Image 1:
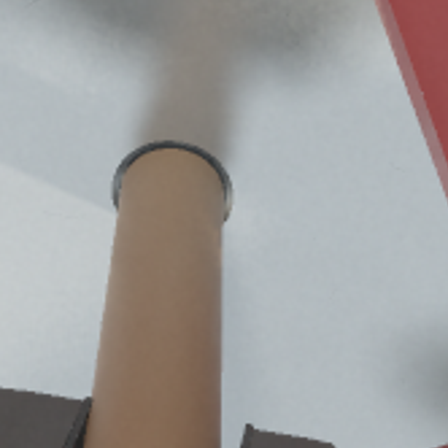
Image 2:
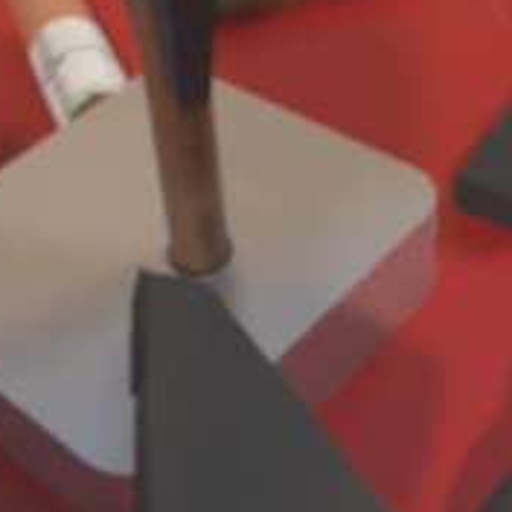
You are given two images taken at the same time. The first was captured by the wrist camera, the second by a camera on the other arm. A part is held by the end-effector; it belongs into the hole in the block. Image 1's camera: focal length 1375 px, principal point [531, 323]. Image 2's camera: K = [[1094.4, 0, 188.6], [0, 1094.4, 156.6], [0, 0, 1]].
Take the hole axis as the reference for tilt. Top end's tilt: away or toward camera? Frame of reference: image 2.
toward

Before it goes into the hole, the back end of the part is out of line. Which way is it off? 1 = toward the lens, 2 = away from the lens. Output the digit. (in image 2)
1

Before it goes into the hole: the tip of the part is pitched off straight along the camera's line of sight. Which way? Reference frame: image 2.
Away from the lens
